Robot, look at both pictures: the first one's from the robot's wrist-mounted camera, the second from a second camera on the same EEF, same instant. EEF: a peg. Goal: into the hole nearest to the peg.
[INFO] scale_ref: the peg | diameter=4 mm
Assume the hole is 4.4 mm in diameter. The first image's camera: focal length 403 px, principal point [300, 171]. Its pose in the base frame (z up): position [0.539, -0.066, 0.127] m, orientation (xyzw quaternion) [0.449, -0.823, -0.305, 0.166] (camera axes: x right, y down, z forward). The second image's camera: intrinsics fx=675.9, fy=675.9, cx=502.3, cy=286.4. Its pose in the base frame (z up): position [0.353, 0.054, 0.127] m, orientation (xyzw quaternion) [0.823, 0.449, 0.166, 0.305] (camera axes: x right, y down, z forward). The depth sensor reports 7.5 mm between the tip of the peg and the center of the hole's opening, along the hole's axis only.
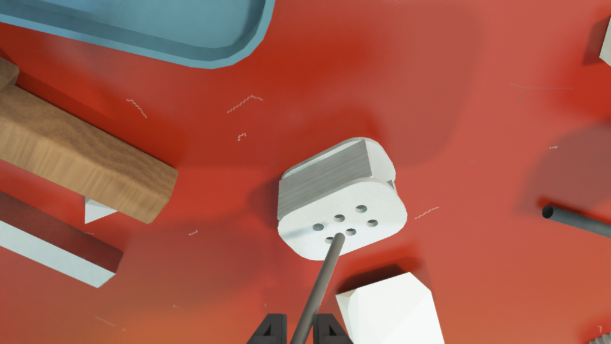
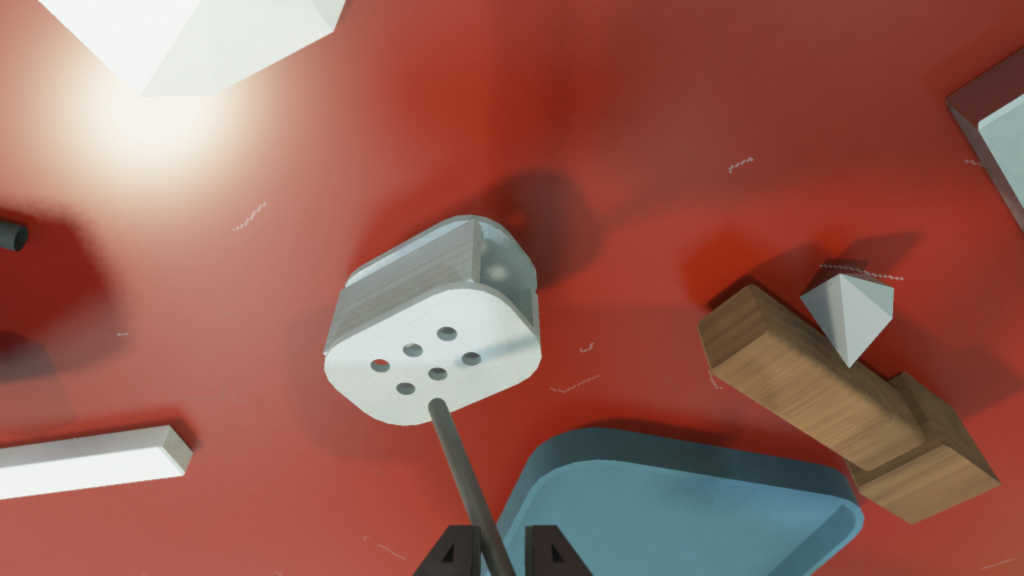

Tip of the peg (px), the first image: [341, 234]
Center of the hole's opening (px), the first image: [339, 218]
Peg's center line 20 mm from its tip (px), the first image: [323, 279]
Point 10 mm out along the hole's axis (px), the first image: [341, 239]
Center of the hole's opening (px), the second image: [437, 374]
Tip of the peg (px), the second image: [434, 400]
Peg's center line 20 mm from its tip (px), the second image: [464, 476]
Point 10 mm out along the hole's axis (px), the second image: [434, 409]
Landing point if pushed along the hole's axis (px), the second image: [437, 374]
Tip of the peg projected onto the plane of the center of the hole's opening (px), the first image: [339, 218]
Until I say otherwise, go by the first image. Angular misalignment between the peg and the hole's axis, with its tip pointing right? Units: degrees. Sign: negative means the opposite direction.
20.8
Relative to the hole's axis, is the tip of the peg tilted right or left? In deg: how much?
20.8 degrees right
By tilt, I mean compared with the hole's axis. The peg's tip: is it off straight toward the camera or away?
Away, by 3.2°.
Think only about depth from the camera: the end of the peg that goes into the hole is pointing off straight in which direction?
Away from the camera
